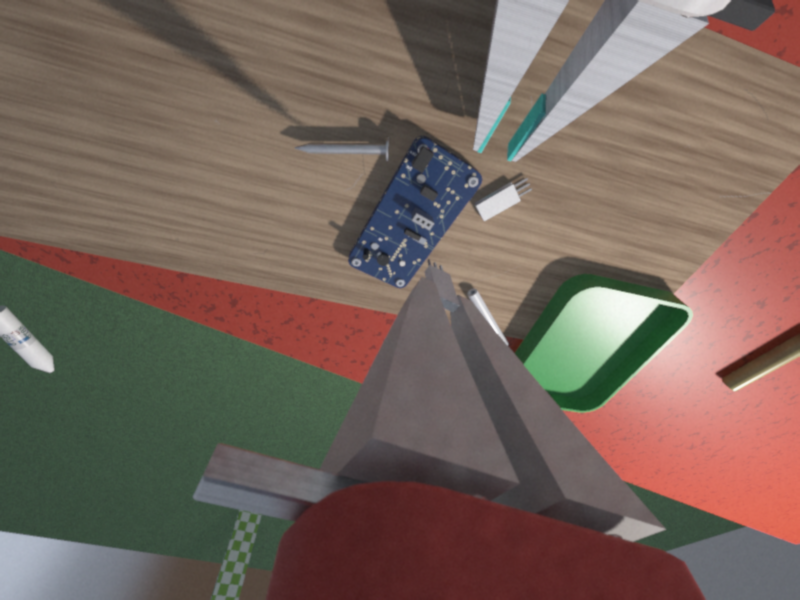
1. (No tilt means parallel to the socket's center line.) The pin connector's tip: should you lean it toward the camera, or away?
away

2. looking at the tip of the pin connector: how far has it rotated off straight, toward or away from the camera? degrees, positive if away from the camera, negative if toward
-2°

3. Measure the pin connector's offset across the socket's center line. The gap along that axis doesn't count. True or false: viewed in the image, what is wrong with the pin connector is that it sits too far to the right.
True

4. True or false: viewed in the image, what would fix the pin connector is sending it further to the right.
False

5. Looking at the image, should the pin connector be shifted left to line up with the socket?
Yes

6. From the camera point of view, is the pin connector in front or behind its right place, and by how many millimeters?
Behind, 5.8 mm

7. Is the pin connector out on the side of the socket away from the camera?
Yes

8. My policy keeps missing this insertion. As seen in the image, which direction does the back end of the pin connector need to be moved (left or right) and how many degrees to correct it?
Left, 2 degrees
